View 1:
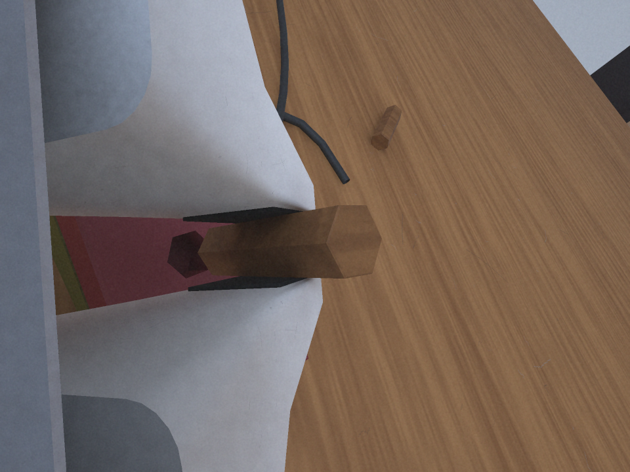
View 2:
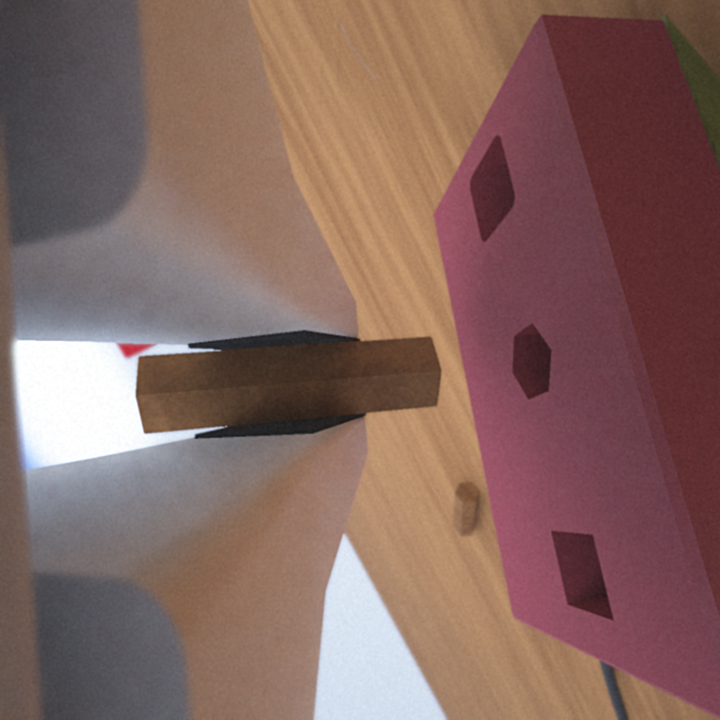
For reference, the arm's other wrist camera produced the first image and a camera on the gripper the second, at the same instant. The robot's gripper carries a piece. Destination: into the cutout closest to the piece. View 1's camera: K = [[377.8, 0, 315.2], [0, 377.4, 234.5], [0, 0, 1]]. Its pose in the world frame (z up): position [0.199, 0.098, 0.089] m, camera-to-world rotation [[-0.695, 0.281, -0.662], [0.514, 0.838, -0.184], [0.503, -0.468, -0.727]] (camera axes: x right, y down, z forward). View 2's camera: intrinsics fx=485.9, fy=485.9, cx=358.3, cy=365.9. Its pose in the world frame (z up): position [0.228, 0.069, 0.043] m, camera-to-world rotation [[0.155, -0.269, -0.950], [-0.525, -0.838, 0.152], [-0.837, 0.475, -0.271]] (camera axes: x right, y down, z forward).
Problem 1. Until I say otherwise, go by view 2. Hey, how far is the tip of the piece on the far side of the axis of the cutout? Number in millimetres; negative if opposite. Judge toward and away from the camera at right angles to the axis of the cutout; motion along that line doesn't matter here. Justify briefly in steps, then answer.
View 2: tip at [428, 371], cutout at [530, 362]
View 1: tip at [222, 250], cutout at [190, 254]
Let g be the gap along the axis, d the offset away from view 2's camera, and s the offset downward in view 2
s ≈ -0.1 mm
In view 2 it looks 15.0 mm out along the axis: 0.87 g + 0.5 d = 15.0
In view 1 it looks 6.9 mm out along the axis: 0.41 g + 0.91 d + 0.02 s = 6.9
Solving: g = 17.4 mm, d = -0.2 mm
Final answer: -0.2
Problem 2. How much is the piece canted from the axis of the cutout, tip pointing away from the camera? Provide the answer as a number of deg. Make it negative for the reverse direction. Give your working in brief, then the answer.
If it were straight, the piece would be seen about 71° from end-on
It's seen about 71° from end-on
Its tail end leans 71 - 71 = 0°
Final answer: 0
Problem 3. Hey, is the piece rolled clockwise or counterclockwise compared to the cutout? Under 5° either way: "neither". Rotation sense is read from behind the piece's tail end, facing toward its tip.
Clockwise
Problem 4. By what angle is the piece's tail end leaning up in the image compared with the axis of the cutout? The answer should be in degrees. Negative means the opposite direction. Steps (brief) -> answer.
Tip at [428, 371]
30 mm back along its center line: [229, 387]
If it were straight, that would be at [230, 391]
The difference has a component of 3.2 px up in the image
At about 6.95 px/mm, that's 3.2 / 6.95 = 0.5 mm
Its tail end leans asin(0.5 / 30) = 1° that way, so its tip points down in the image
Final answer: 1
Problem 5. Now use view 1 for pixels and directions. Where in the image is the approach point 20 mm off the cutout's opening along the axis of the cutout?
[228, 249]
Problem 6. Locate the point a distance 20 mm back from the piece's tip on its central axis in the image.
[272, 247]
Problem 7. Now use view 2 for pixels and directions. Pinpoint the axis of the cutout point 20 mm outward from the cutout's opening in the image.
[412, 373]
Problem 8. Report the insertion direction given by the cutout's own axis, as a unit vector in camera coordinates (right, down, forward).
[0.98, -0.09, 0.19]
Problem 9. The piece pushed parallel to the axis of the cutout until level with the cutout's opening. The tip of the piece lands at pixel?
[531, 361]
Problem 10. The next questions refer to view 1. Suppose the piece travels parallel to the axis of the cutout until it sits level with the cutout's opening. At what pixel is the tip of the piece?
[189, 254]
